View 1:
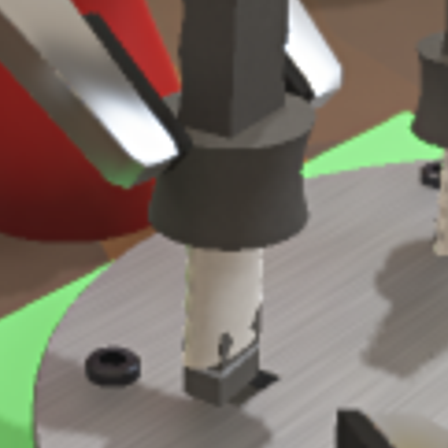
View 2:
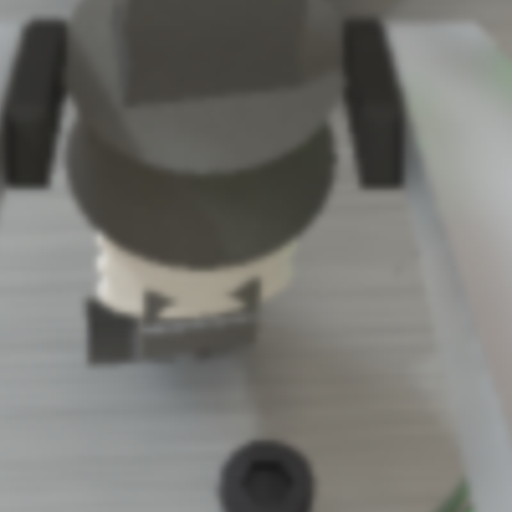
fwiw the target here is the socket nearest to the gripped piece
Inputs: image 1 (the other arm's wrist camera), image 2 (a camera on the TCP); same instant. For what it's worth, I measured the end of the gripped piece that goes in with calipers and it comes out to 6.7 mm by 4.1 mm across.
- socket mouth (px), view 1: [241, 383]
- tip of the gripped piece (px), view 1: [220, 385]
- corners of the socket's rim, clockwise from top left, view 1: [201, 390], [244, 362], [281, 377], [237, 405]
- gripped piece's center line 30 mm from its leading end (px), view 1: [232, 87]
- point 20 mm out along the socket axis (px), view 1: [246, 191]
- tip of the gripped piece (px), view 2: [194, 322]
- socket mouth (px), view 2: [146, 327]
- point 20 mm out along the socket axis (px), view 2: [138, 157]
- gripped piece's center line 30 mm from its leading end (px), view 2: [206, 25]
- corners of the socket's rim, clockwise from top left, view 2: [87, 297], [202, 292], [206, 358], [88, 364]
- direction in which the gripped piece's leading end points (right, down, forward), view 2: [-0.02, 0.66, 0.75]
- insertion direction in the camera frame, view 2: [0.00, 0.63, 0.78]
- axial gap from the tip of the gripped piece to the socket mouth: 1 mm
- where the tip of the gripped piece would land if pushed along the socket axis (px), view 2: [194, 330]
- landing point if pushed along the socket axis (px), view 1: [220, 394]
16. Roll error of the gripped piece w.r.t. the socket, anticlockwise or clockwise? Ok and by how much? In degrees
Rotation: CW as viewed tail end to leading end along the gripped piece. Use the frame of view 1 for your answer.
anticlockwise, 5.6°
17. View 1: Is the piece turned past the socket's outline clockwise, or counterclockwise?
counterclockwise
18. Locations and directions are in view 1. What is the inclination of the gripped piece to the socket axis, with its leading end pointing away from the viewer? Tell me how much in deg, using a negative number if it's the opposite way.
2.5
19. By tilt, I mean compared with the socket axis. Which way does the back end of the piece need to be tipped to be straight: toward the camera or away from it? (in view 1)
The back end needs to be tipped away from the camera.
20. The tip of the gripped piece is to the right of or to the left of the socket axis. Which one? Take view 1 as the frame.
left
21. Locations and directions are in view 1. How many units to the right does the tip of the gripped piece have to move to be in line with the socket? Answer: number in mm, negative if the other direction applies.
2
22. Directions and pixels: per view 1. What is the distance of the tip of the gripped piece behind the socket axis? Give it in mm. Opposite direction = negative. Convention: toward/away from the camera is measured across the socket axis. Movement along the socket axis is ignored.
-2
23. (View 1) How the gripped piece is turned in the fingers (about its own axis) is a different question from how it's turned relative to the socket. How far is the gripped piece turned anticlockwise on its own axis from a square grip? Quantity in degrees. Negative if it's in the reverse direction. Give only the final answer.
8.5
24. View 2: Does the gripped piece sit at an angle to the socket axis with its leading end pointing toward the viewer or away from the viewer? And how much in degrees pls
toward, 2.3°
